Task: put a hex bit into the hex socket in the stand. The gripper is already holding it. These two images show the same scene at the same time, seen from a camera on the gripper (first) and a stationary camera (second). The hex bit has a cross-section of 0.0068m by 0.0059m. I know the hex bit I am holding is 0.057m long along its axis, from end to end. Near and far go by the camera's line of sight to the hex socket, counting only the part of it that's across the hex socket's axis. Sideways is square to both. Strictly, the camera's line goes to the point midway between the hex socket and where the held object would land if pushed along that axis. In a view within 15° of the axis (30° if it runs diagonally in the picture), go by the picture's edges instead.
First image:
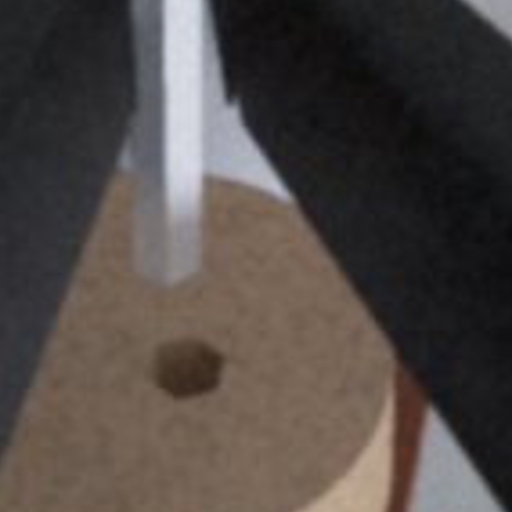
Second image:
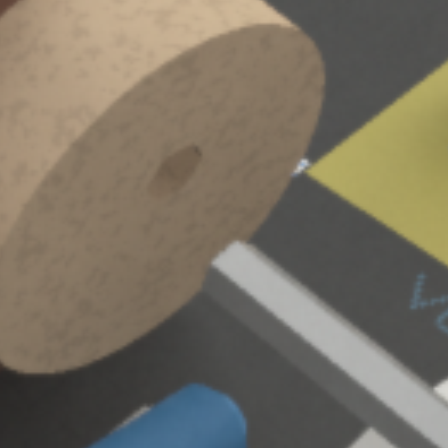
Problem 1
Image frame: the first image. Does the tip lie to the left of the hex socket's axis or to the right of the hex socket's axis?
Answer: left
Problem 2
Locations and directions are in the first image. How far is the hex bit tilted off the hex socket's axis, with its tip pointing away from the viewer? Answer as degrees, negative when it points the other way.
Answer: 1
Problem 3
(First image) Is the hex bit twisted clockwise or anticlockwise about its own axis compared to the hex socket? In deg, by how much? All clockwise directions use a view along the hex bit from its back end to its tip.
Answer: anticlockwise, 18°
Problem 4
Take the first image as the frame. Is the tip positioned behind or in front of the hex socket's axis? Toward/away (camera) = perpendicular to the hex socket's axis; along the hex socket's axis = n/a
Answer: behind
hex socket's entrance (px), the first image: [186, 367]
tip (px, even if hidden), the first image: [165, 259]
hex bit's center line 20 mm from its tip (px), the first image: [164, 102]
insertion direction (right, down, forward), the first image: [0.05, 0.84, 0.55]
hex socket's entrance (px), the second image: [174, 172]
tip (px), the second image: [223, 264]
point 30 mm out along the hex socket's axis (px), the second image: [395, 361]
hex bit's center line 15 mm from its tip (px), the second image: [336, 355]
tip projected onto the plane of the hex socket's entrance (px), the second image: [149, 200]
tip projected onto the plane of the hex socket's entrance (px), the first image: [169, 338]
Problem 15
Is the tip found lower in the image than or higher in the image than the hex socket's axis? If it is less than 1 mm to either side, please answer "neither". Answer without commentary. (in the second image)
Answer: lower
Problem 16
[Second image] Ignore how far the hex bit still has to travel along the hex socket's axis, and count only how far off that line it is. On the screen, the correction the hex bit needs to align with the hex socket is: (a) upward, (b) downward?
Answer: (a) upward
